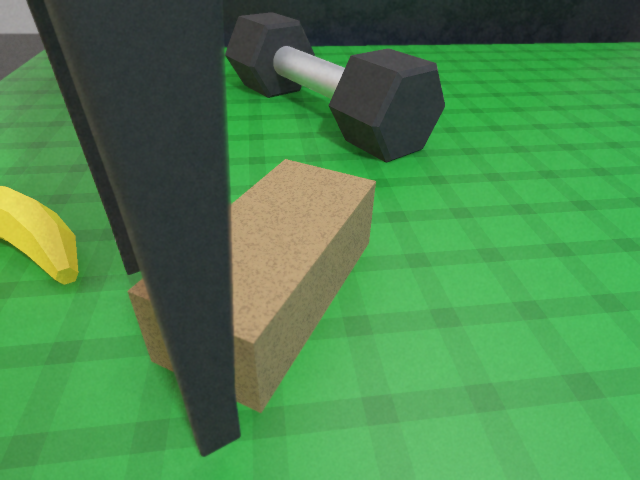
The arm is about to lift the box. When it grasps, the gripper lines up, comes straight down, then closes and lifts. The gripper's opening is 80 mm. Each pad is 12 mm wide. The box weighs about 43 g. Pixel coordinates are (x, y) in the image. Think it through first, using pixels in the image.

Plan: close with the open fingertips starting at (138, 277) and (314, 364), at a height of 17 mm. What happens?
Way in: clear.
The fingers overlap it by 19 mm from their tips.
Width at the pads: 46 mm
Once gripped, the pads press on it head-on.
Weight: about 43 g
Center of mass: (275, 261), 34 mm horizontally from the middle of where it's gripped
The pads can hold that.
Answer: It's held firmly, and lifts cleanly.
